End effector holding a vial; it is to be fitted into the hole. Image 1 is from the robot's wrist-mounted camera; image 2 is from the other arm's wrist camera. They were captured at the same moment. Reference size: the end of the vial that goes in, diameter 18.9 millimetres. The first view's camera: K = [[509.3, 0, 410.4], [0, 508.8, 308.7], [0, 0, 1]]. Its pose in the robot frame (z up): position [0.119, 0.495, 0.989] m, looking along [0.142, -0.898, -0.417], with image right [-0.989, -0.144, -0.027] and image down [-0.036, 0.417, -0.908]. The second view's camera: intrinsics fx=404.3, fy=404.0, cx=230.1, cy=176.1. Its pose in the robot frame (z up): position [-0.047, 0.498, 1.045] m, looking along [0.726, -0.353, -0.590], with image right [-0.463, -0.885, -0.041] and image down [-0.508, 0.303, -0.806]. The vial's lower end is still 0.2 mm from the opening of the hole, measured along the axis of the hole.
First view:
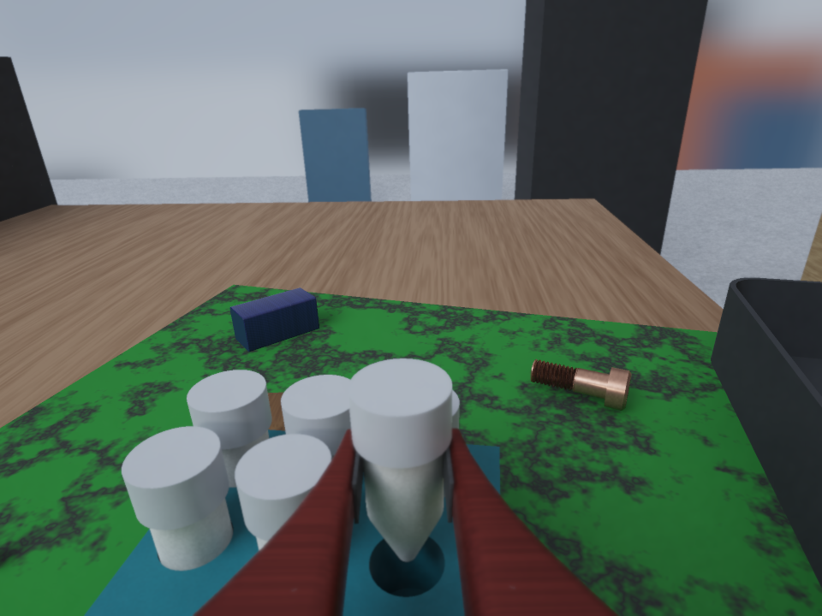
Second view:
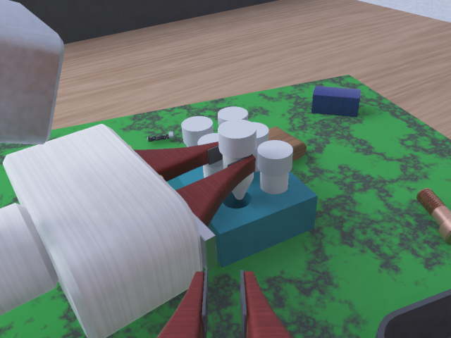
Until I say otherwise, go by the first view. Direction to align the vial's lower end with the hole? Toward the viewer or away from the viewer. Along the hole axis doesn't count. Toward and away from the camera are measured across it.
Toward
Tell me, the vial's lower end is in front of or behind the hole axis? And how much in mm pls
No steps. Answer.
2 mm behind
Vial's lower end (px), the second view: (239, 197)
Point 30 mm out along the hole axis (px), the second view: (235, 161)
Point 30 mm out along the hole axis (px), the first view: (403, 471)
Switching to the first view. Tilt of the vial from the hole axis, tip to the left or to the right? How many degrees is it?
0 degrees
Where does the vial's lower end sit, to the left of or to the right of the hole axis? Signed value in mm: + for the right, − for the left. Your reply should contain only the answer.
0
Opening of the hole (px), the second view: (236, 199)
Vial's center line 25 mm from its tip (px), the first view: (404, 480)
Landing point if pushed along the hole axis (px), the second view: (239, 197)
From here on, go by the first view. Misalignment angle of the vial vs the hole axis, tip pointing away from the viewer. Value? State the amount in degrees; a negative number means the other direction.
0
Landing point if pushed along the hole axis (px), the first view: (407, 554)
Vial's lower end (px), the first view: (407, 553)
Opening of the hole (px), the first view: (406, 561)
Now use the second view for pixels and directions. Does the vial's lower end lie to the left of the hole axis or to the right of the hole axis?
Right
